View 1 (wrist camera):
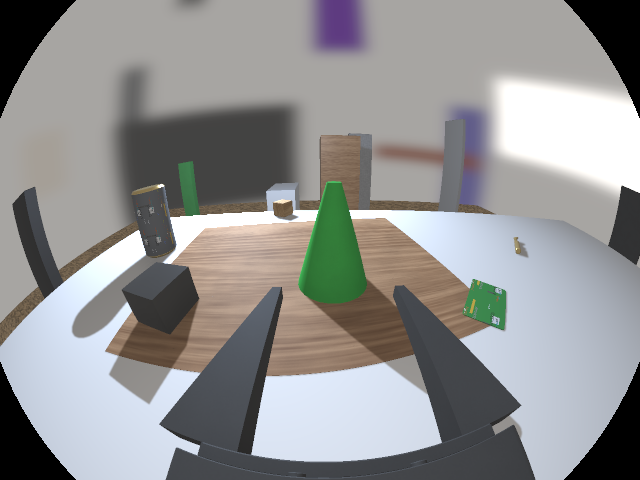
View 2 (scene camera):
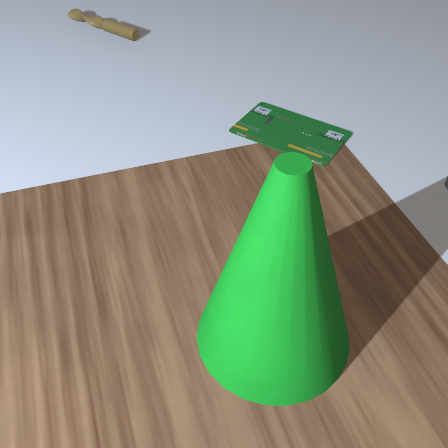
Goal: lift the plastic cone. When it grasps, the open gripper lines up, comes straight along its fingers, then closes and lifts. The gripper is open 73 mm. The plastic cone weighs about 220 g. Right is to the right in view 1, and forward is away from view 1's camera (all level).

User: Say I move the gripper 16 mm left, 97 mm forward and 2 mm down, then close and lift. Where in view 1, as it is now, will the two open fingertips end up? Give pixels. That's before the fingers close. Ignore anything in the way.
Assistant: (282, 237) and (351, 236)

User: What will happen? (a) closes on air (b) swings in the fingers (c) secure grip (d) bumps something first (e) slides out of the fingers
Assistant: d
